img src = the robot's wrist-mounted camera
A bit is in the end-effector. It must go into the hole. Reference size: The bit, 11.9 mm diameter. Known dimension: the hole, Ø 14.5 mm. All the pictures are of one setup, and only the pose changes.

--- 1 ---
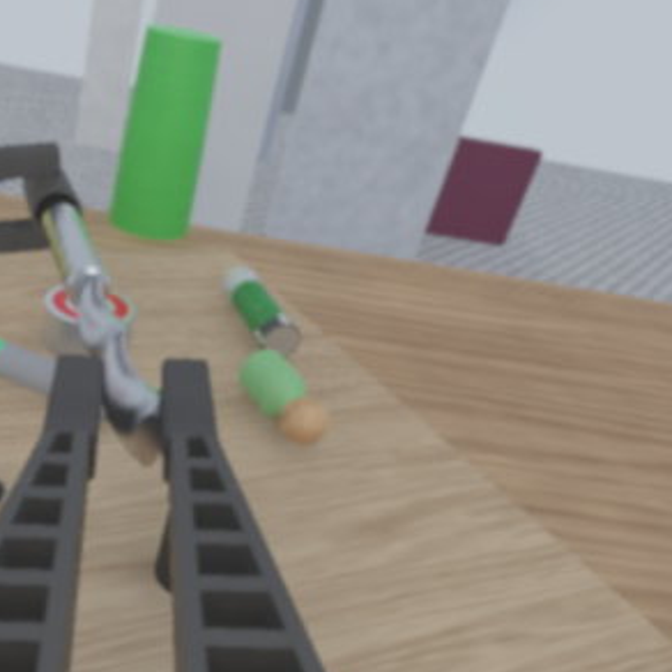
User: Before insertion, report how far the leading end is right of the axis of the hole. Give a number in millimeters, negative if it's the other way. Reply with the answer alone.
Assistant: 0.3
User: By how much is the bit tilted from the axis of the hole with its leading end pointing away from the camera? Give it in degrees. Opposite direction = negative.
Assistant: 0
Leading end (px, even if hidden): [61, 220]
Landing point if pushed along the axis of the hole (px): [57, 211]

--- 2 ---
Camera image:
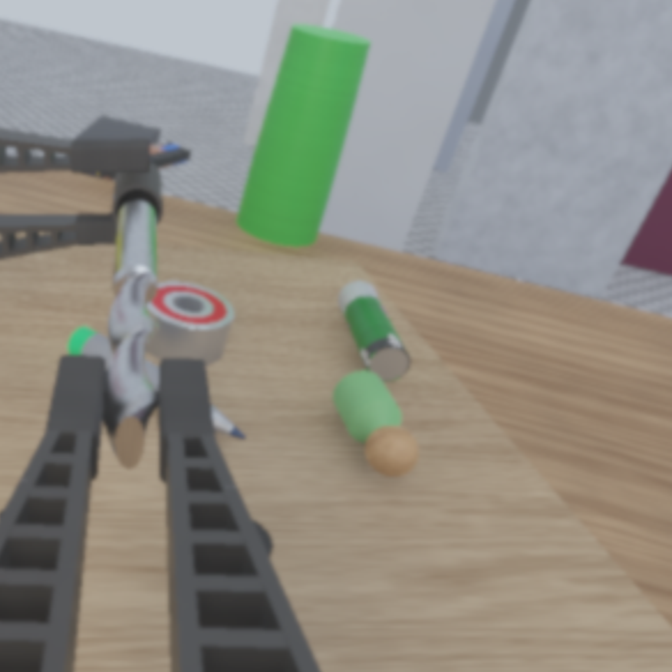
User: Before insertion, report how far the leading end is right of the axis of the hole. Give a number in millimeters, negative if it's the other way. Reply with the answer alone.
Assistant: 0.0
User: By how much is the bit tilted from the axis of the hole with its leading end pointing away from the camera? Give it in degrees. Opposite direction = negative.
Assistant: 0
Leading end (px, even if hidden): [137, 217]
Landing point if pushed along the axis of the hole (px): [137, 210]

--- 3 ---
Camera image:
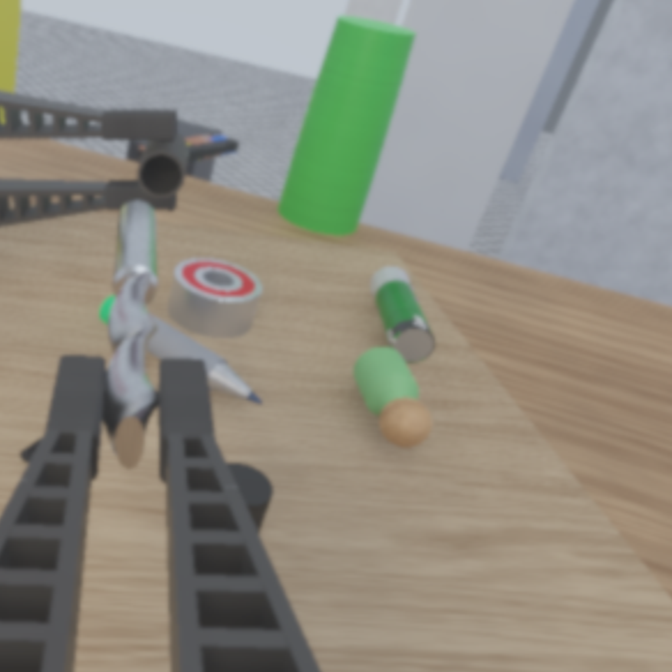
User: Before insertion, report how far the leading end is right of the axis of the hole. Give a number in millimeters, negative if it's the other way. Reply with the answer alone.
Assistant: -3.9
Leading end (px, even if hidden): [137, 217]
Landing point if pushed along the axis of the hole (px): [145, 189]
